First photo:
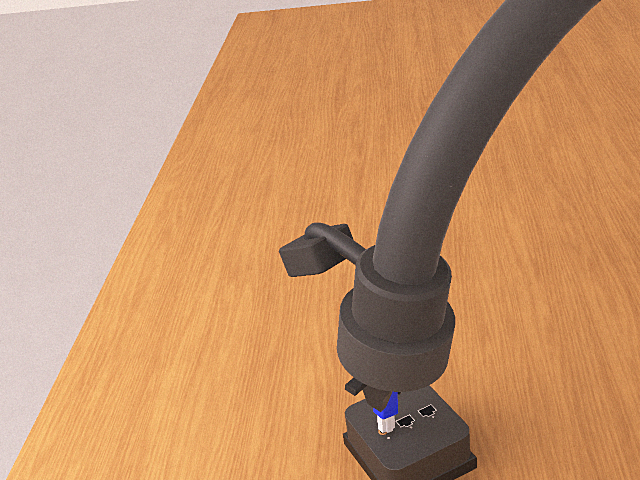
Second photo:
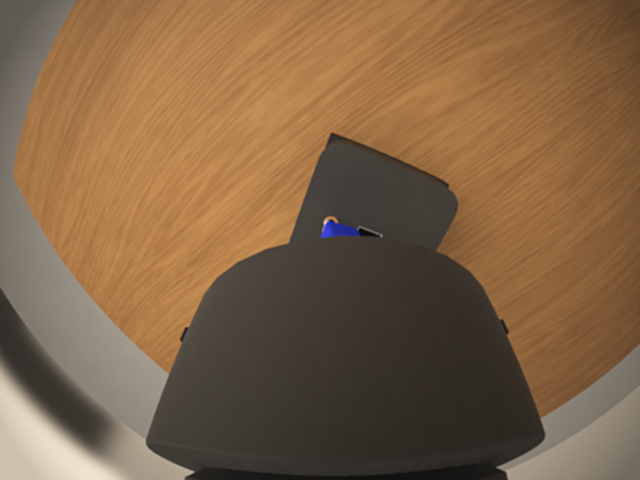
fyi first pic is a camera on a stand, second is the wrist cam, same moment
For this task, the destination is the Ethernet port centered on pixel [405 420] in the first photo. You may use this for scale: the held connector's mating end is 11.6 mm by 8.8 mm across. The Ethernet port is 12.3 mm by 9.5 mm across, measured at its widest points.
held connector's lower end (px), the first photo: (386, 428)
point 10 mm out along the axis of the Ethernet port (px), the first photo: (404, 411)
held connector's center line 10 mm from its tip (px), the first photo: (386, 417)
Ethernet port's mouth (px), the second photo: (367, 237)
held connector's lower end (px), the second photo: (335, 228)
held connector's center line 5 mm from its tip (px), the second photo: (335, 231)
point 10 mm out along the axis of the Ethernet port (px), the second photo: (368, 245)
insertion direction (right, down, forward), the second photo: [0.08, -0.41, 0.91]
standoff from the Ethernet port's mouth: 2.5 mm
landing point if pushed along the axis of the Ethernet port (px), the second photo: (335, 226)
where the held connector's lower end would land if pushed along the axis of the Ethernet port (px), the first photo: (386, 430)
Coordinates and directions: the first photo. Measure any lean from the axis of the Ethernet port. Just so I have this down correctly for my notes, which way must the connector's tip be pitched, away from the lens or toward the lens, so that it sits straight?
Away
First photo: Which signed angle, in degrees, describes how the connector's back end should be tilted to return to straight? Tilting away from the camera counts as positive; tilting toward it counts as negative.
-9°
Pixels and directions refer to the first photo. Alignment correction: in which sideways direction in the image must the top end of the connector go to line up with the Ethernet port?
Left
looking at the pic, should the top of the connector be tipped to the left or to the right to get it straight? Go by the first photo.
left
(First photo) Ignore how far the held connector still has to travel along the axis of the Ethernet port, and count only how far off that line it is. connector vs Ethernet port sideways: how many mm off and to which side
15.2 mm, left
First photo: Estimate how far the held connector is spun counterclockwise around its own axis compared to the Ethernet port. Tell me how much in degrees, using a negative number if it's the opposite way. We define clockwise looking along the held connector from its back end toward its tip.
+3
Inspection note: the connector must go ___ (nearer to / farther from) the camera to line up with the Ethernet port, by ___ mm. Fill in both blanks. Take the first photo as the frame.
Farther from, 9.0 mm
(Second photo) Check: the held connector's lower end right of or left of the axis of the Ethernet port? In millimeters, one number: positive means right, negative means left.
-16.8
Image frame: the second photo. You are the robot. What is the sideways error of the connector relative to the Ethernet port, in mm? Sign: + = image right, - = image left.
-16.8 mm
